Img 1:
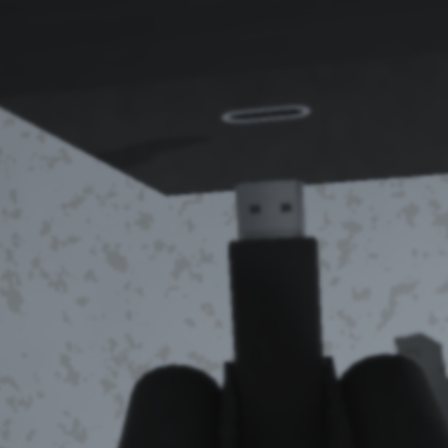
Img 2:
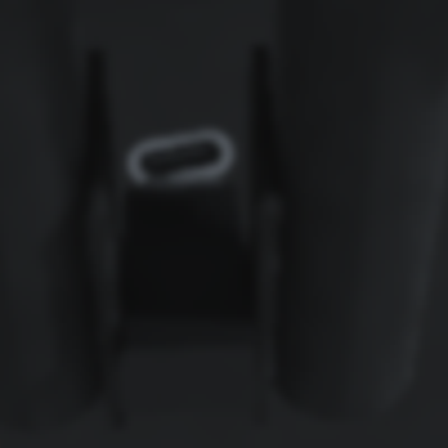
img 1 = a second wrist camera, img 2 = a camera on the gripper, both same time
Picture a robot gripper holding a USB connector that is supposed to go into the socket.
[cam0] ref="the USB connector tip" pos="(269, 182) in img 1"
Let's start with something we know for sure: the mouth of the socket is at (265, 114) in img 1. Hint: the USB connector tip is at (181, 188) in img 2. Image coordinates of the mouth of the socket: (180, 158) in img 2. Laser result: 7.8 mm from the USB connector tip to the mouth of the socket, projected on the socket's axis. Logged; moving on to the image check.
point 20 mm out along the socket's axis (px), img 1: (274, 286)
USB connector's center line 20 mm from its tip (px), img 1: (278, 350)
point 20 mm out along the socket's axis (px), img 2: (183, 244)
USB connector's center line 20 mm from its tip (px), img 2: (183, 259)
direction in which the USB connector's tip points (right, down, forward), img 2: [-0.01, -0.53, 0.85]
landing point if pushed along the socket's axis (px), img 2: (180, 156)
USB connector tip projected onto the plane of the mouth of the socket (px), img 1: (265, 113)

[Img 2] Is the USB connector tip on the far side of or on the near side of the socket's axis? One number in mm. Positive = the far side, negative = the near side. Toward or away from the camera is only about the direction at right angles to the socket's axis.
-0.3

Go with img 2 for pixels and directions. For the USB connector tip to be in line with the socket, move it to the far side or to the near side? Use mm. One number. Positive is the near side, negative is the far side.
-0.3

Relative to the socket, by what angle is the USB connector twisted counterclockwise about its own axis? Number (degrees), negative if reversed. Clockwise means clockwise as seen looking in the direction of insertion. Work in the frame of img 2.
-9

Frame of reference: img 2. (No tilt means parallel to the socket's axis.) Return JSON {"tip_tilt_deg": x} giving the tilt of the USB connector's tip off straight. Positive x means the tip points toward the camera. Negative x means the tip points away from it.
{"tip_tilt_deg": -6}
